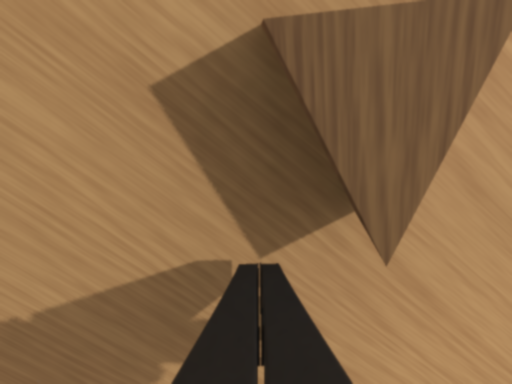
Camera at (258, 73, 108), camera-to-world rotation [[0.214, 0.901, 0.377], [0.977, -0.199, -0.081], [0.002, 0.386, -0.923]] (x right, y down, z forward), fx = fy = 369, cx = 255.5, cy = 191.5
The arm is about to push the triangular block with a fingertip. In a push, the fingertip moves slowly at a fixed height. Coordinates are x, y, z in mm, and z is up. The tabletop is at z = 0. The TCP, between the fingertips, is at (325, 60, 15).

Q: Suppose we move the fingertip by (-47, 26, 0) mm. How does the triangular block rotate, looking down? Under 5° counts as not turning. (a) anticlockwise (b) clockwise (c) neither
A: b

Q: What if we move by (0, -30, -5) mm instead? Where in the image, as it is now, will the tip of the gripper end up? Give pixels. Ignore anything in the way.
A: (169, 286)

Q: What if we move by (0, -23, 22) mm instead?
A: (172, 345)

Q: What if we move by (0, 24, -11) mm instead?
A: (330, 243)

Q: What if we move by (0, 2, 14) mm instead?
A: (267, 308)
